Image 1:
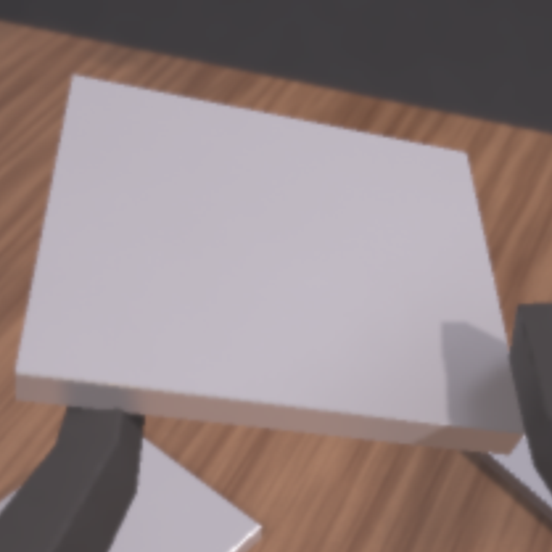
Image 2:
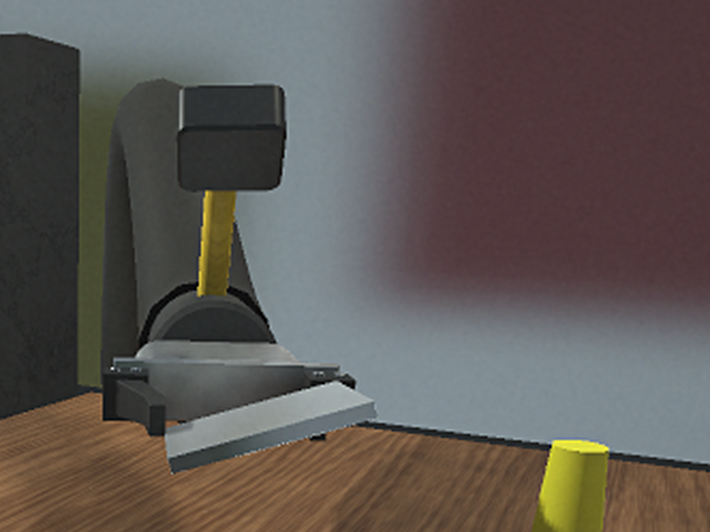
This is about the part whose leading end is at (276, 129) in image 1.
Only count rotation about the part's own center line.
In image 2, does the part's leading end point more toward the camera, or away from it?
toward
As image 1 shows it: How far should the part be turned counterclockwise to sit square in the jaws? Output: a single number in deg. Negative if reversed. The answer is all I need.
17
